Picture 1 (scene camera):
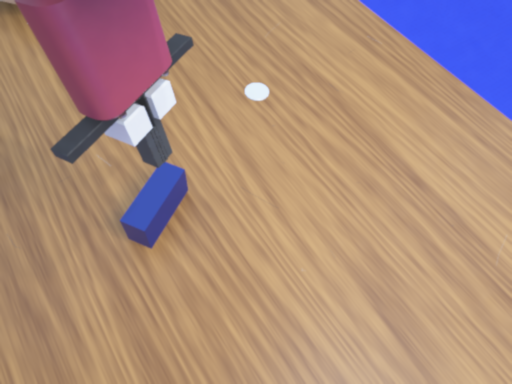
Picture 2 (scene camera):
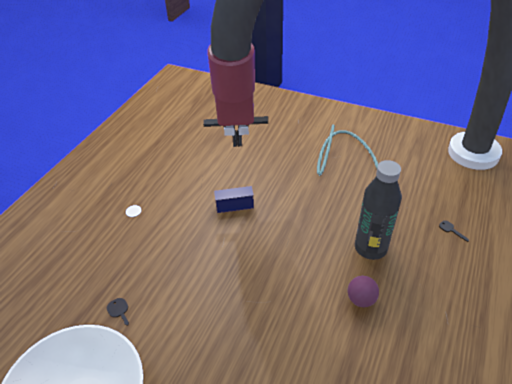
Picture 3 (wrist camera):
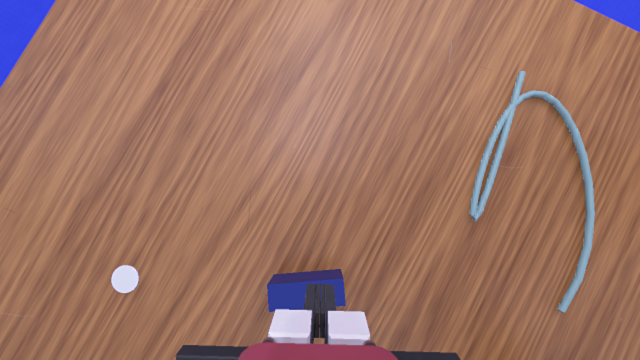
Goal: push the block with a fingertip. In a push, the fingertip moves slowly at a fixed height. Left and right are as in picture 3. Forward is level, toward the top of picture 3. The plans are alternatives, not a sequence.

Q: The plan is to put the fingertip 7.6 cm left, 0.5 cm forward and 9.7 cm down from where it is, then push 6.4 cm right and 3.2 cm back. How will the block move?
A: It slides, and turns counterclockwise by about 25° (seen from above).

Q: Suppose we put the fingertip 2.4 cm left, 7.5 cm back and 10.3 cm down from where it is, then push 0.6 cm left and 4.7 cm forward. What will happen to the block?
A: It slides, and turns clockwise by about 25° (seen from above).

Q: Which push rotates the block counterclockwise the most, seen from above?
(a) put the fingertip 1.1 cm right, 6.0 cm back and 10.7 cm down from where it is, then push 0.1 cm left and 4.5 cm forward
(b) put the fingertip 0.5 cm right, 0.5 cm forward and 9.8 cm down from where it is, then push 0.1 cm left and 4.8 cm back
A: (a)

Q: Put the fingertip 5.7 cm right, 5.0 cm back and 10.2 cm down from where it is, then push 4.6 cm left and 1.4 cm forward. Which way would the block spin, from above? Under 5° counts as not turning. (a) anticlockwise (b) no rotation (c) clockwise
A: b

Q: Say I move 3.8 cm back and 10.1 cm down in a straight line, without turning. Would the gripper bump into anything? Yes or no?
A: Yes

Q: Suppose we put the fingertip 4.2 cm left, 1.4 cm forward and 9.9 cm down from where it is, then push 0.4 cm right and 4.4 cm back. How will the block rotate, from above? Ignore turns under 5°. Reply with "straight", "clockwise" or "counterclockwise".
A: counterclockwise
